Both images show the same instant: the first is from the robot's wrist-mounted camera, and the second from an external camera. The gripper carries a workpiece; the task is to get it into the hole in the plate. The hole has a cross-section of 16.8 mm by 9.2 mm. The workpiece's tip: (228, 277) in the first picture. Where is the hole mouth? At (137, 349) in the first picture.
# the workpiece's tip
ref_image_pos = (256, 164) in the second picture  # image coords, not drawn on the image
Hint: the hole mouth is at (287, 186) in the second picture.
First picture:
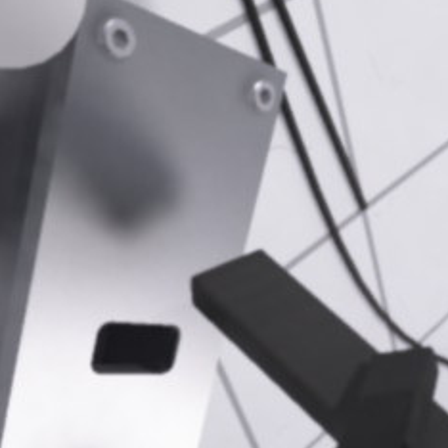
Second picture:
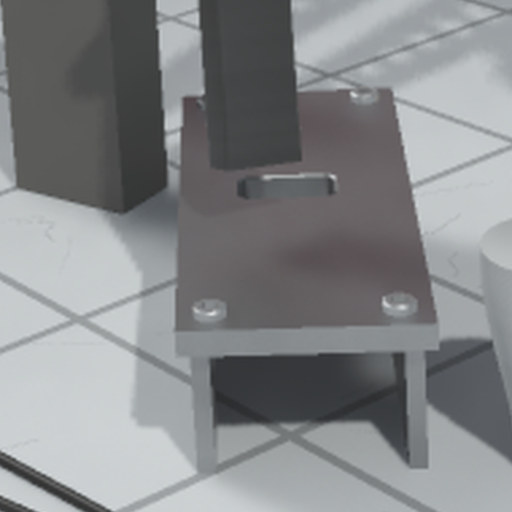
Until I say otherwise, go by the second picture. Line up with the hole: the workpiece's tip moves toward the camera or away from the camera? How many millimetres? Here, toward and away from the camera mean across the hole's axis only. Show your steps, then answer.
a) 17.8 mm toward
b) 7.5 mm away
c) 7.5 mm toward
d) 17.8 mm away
The second picture: tip at (256, 164), hole at (287, 186)
The first picture: tip at (228, 277), hole at (137, 349)
Let g be the gap along the axis, d the offset away from the second picture's camera, and s the offset to the right in the second picture
s ≈ -5.1 mm
In the second picture it looks 3.9 mm out along the axis: 0.92 g + 0.4 d = 3.9
In the first picture it looks -18.3 mm across the axis (down is positive): 0.92 d + 0.38 s = -18.3
Solving: g = 12.0 mm, d = -17.8 mm
Answer: d
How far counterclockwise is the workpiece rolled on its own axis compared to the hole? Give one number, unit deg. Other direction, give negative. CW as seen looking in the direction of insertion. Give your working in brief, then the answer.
Across its tip, its midline runs from (217, 169) to (293, 159)
Matched to the hole, that would run from (212, 166) to (300, 161)
So it's rolled about 31° counterclockwise
Answer: +31
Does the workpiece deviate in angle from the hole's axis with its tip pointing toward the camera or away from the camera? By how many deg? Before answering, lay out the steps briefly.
If it were straight, the workpiece would be seen about 67° from end-on
It's seen about 82° from end-on
Its back end leans 82 - 67 = 15° away from the camera, so its tip points toward the camera
Answer: toward, 15°
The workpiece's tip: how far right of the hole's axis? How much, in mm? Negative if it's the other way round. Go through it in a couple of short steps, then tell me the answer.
Tip at (256, 164), hole at (287, 186)
Gap along the axis ≈ 12.0 mm
Pushed straight in, it lands at (259, 229)
Its miss has a component of 29.8 px left
Scale that way ≈ 5.83 px/mm
Offset = 29.8 / 5.83 = 5.1 mm
Answer: -5.1
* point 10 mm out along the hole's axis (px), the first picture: (174, 368)
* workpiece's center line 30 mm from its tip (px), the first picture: (341, 380)
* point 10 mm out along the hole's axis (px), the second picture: (284, 133)
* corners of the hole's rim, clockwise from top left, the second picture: (239, 177), (334, 173), (336, 194), (239, 198)
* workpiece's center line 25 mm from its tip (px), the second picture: (245, 16)
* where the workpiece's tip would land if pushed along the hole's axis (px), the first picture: (182, 256)
